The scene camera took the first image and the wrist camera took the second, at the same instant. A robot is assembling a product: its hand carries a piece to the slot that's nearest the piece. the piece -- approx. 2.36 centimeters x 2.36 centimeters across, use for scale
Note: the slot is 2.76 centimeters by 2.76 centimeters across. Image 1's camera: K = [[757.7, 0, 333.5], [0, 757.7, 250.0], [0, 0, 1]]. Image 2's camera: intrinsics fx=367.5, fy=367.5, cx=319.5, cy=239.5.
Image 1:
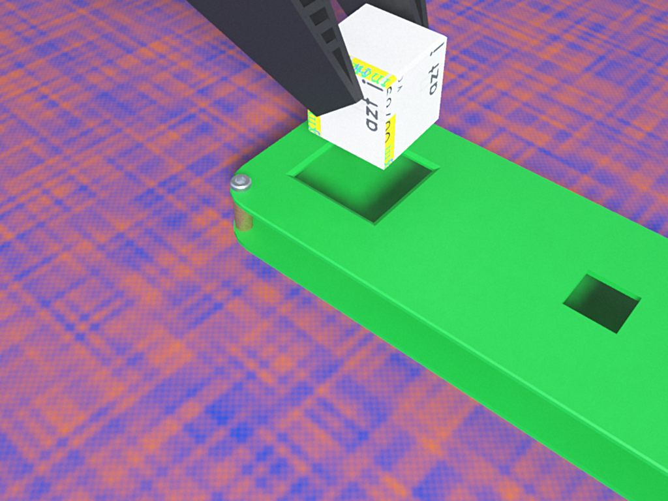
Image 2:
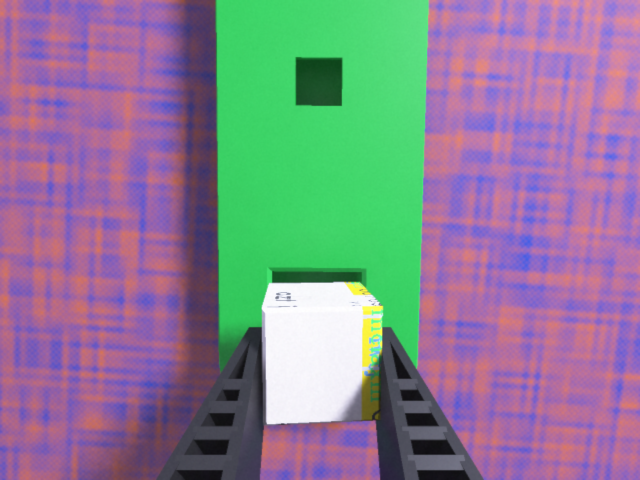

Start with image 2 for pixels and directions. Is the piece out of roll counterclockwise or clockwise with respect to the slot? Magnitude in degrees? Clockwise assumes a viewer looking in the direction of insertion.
1° counterclockwise

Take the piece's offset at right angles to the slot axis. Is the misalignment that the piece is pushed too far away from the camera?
No

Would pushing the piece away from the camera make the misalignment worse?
No

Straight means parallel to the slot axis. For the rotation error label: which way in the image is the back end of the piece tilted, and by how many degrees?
Right, 4°

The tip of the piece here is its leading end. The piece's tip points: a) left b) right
a

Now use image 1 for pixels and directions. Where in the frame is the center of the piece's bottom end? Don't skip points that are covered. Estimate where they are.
(373, 126)

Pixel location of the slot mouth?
(364, 170)

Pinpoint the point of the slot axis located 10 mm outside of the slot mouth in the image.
(366, 141)

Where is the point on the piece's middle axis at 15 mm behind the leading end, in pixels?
(374, 79)

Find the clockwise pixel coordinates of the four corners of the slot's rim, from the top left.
(292, 173), (355, 126), (434, 167), (373, 220)

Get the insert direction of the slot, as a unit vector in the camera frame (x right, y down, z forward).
[-0.03, 0.68, 0.73]

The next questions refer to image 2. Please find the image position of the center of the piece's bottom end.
(314, 326)

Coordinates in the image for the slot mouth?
(316, 316)

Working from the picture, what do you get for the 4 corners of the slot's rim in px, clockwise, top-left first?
(271, 271), (362, 272), (360, 360), (271, 359)

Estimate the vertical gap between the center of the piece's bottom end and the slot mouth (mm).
15.6

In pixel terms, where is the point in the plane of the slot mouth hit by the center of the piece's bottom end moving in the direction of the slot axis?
(315, 310)

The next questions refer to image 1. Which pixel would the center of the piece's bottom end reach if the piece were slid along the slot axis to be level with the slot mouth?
(370, 172)

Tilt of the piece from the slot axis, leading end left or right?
Right

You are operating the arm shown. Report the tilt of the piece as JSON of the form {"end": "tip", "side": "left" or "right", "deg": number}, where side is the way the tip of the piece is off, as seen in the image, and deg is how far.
{"end": "tip", "side": "right", "deg": 3}
